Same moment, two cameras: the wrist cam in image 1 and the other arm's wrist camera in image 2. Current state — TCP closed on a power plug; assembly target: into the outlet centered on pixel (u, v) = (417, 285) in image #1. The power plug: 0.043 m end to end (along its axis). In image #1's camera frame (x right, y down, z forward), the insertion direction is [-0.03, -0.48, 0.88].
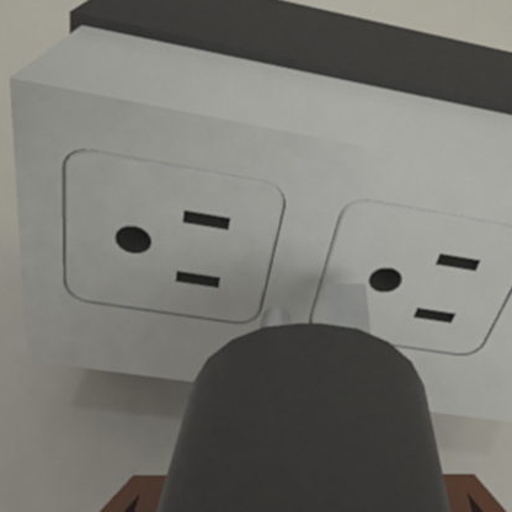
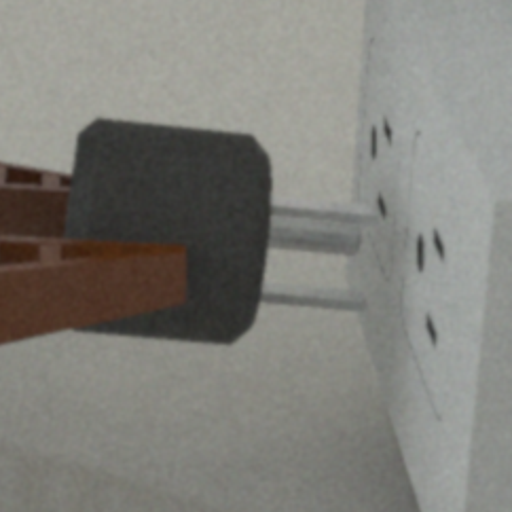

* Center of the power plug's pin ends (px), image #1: (312, 316)
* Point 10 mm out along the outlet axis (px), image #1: (428, 330)
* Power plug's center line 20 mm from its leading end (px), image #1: (308, 424)
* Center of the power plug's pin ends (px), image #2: (364, 250)
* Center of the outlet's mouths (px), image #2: (428, 271)
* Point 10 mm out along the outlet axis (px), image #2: (356, 271)
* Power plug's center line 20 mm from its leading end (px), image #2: (229, 237)
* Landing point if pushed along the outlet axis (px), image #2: (403, 250)
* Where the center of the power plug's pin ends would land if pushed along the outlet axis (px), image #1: (312, 290)
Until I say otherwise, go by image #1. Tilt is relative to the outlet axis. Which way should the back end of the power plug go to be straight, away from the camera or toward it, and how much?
Away from the camera, 5.5 degrees.
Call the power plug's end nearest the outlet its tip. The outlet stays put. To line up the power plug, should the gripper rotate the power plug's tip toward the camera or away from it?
Rotate the tip 5.5° toward the camera.
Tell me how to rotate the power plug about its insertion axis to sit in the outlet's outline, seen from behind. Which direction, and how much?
Clockwise, 10.8 degrees
